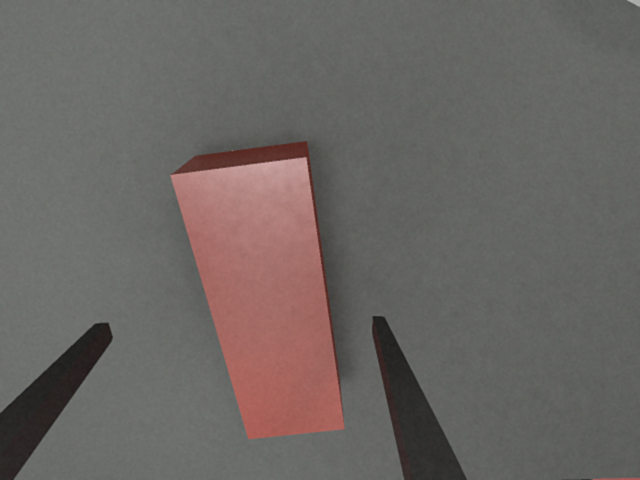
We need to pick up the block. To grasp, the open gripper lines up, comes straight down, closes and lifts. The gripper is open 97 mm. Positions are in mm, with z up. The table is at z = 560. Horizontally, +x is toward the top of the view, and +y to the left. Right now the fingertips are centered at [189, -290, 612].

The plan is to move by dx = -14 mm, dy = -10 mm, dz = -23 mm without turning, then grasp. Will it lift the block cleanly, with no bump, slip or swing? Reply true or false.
true

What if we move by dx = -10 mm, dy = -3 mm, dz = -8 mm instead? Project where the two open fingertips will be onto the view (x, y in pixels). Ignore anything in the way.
[133, 338] and [374, 332]

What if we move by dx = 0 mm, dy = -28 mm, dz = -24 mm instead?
[203, 293] and [428, 288]

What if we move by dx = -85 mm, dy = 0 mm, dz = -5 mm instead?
[156, 468] and [360, 463]
